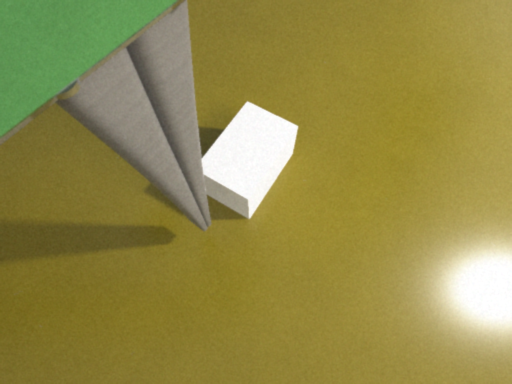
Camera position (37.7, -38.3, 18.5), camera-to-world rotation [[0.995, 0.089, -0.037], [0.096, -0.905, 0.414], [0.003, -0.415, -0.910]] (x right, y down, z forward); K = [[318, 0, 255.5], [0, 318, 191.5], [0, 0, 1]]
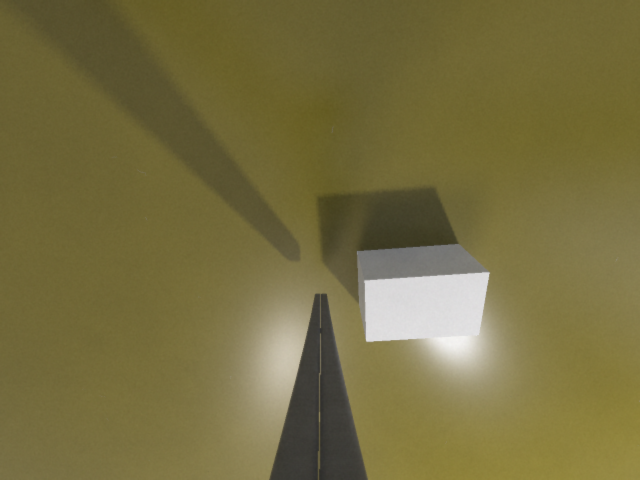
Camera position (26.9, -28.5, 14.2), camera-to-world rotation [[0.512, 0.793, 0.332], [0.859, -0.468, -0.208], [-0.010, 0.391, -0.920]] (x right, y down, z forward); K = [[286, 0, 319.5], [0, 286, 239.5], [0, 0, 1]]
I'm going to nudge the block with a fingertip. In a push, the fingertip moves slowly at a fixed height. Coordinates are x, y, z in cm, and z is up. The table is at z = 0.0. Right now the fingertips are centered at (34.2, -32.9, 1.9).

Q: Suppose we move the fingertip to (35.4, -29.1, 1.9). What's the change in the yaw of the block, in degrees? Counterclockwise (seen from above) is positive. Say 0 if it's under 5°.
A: -10
